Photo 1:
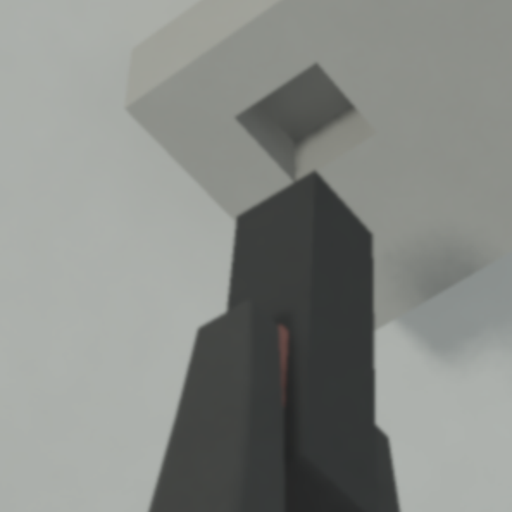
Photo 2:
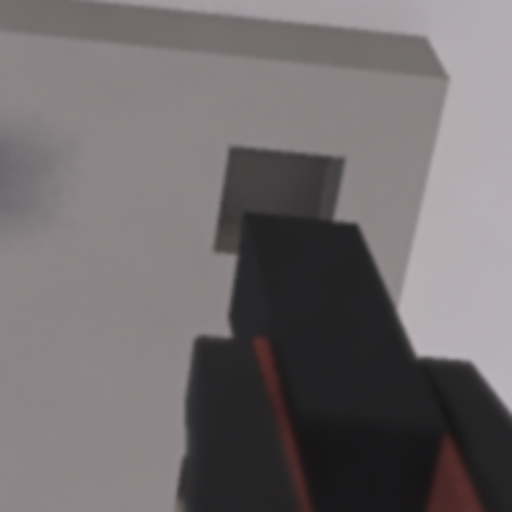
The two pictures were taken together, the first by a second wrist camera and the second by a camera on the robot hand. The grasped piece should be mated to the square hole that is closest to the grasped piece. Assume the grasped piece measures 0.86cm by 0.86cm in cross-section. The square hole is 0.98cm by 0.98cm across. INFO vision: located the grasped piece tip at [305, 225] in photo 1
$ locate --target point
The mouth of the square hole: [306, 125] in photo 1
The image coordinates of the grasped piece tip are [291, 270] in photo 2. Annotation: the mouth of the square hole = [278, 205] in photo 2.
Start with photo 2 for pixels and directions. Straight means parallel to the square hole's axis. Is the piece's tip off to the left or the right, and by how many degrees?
The left, 2°

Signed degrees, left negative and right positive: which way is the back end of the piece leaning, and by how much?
+2°

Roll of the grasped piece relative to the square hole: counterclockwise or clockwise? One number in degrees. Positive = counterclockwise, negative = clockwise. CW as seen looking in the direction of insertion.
0

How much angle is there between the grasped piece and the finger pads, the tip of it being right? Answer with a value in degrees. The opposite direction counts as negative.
0

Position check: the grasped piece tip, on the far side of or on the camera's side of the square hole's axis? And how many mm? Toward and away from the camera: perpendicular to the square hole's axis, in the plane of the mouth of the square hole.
Camera's side, 1 mm

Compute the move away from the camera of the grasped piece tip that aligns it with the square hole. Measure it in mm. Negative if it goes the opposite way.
1

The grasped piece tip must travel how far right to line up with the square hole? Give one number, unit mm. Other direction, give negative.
0

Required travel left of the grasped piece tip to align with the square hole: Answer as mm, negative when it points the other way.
0

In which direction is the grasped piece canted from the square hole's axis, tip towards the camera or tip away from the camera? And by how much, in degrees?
Away, 3°

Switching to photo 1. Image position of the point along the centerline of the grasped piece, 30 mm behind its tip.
[293, 480]

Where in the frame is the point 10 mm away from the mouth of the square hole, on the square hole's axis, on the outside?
[309, 184]

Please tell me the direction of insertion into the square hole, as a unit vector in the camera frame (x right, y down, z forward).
[-0.05, -0.61, 0.79]

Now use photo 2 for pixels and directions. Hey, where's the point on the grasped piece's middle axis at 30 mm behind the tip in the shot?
[350, 458]

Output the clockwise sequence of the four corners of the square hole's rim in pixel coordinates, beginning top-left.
[229, 145], [346, 157], [325, 264], [212, 252]

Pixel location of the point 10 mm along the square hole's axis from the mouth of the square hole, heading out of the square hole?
[289, 255]

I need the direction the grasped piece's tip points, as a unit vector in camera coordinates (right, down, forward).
[0.00, -0.45, 0.89]

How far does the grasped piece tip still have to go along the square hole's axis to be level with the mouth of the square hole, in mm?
15 mm

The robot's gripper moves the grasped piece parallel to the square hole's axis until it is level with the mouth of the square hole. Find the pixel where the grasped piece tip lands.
[275, 194]

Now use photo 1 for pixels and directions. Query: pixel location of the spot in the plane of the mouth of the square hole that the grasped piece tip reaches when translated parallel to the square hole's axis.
[300, 133]

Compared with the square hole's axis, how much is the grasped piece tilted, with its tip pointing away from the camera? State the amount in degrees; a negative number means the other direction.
-1

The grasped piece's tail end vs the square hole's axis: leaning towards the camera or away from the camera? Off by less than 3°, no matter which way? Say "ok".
ok

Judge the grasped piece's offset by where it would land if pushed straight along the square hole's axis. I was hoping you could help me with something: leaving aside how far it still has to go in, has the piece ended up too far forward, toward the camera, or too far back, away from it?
back
